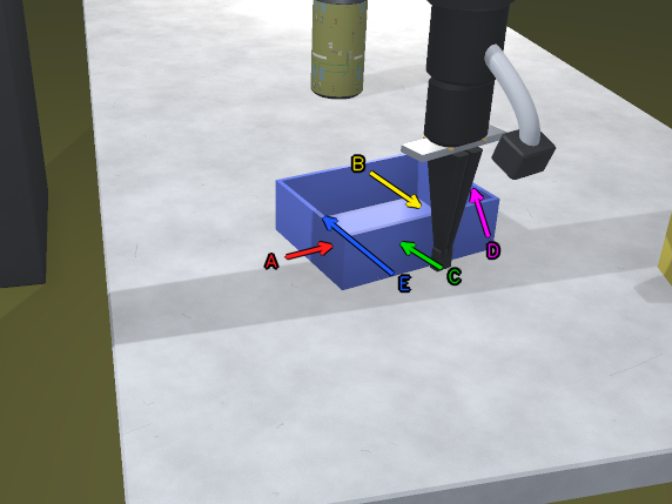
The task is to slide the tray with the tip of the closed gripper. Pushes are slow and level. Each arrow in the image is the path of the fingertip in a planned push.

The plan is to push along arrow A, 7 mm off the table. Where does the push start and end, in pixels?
From (287, 256) to (330, 246)

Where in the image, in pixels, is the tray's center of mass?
(383, 221)

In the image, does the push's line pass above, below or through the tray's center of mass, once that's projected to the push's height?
Through it

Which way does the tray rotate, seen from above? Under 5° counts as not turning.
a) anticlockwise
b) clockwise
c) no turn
c
